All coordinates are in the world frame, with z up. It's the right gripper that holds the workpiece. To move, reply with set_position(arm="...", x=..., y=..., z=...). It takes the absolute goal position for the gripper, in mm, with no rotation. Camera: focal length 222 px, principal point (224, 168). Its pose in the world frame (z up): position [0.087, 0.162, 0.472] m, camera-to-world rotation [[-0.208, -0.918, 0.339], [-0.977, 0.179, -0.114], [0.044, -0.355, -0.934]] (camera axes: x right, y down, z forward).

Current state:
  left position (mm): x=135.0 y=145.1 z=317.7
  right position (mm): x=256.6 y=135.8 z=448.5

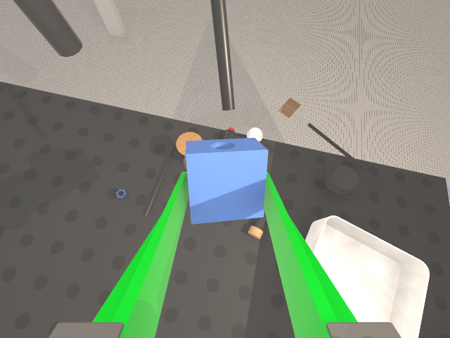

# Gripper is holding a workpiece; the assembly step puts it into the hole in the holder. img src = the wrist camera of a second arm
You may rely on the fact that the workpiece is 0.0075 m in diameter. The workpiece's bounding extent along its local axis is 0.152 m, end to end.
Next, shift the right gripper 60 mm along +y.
set_position(arm="right", x=256.6, y=195.8, z=448.5)
